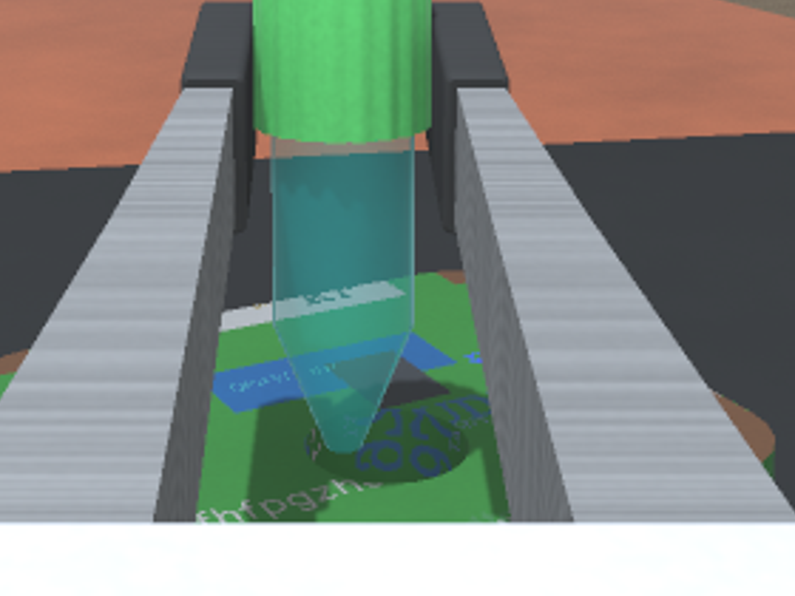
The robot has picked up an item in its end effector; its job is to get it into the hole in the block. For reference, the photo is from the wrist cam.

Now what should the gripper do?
Tilt the item's tail end 3.0° nearer to the camera, pivoting on its tip. Shift the item 4.6 mm to the right and 6.3 mm further from the camera. Then slide it straight in.

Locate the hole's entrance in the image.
(387, 444)

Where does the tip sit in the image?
(343, 445)

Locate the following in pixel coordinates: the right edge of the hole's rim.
(469, 444)

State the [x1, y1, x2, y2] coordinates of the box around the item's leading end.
[326, 438, 361, 452]

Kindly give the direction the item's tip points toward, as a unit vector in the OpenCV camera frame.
[0.01, 1.00, 0.07]

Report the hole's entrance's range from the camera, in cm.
18.1 cm

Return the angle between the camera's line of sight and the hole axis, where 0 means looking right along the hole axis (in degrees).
64.3°

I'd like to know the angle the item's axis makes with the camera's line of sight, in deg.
67.2°

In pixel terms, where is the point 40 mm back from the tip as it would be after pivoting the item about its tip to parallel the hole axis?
(342, 70)

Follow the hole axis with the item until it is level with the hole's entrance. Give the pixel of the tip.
(344, 471)

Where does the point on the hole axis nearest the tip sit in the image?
(387, 419)

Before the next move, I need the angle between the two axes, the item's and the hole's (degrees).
3.0°
